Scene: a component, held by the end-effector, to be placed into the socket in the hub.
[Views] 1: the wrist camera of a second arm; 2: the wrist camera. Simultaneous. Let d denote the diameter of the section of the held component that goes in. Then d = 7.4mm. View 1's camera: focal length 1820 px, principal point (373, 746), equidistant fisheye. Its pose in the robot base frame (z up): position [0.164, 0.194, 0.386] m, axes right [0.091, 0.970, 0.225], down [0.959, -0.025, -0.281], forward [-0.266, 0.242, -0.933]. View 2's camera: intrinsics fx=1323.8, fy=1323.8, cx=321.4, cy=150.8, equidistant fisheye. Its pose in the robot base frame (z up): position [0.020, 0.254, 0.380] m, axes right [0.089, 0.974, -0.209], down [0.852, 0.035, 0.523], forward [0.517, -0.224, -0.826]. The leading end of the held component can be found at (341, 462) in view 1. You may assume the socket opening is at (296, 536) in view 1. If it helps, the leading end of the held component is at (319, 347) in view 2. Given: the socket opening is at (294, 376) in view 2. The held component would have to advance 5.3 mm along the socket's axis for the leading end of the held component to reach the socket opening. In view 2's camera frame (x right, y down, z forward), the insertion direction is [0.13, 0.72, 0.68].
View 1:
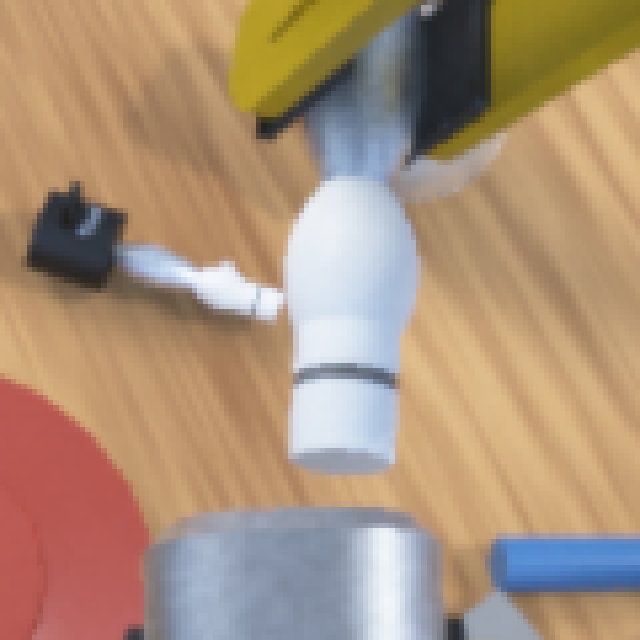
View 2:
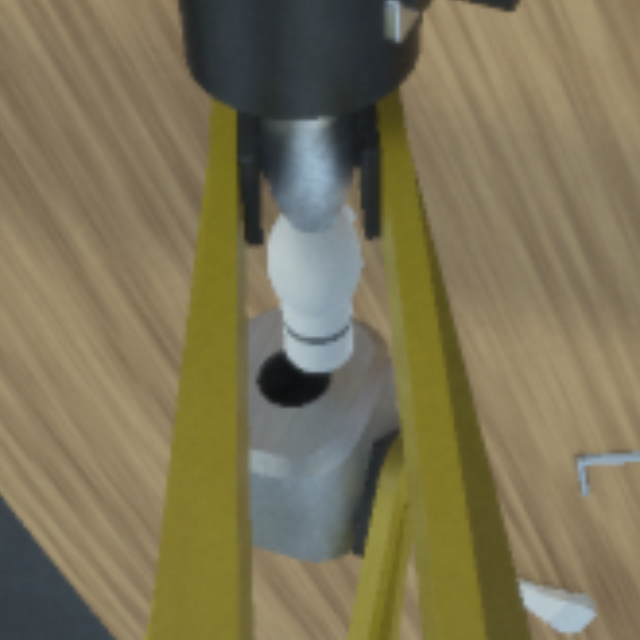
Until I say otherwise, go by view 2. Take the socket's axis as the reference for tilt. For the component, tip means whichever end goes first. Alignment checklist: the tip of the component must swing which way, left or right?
right
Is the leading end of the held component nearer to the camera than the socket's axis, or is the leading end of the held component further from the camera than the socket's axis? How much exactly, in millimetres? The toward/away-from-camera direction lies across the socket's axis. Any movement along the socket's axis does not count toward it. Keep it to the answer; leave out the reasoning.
nearer, 0.9 mm
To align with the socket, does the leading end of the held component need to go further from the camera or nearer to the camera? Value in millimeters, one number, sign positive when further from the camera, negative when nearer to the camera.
0.9
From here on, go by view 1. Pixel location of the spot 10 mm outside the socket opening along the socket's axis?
(291, 395)
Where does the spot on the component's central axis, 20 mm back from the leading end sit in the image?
(355, 199)
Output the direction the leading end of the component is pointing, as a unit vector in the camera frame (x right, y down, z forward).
[-0.05, 0.99, -0.11]
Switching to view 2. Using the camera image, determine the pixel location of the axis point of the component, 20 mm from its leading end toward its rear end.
(312, 219)
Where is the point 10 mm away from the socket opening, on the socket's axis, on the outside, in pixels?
(280, 320)
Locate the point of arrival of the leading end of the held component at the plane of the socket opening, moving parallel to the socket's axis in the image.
(325, 376)
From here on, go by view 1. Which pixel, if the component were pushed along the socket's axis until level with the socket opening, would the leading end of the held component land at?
(344, 537)
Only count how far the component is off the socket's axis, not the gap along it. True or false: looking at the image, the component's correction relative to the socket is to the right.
False
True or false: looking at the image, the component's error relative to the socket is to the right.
True
